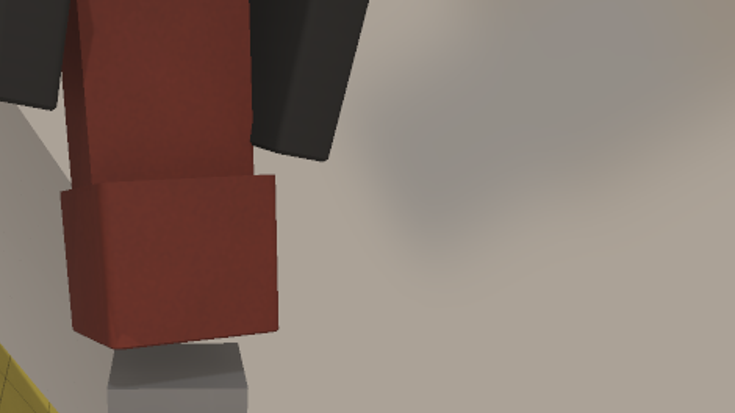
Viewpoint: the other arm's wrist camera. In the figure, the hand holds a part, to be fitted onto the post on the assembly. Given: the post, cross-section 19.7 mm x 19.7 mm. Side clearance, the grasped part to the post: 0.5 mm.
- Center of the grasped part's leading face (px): (170, 330)
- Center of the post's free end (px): (177, 364)
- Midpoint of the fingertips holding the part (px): (144, 123)
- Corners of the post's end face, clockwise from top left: (115, 343), (238, 342), (248, 388), (106, 389)
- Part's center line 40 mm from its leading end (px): (152, 37)
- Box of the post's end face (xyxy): [106, 342, 248, 389]
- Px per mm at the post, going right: 6.7
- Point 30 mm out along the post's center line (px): (176, 152)
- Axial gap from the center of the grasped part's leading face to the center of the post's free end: 4.6 mm
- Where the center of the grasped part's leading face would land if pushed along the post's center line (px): (170, 359)
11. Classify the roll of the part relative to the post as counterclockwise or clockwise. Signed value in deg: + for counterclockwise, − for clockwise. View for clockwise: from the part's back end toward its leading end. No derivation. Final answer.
+20
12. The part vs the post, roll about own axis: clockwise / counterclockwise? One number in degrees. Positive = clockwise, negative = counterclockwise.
-20
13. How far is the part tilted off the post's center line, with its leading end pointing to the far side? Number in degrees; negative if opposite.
-10
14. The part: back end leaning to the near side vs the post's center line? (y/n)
No
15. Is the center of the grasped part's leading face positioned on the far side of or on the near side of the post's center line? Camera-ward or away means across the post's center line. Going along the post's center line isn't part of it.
Far side
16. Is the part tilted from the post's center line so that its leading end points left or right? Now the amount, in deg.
Right, 3 deg
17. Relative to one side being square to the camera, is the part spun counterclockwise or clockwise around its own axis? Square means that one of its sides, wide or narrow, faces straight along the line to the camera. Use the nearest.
Counterclockwise
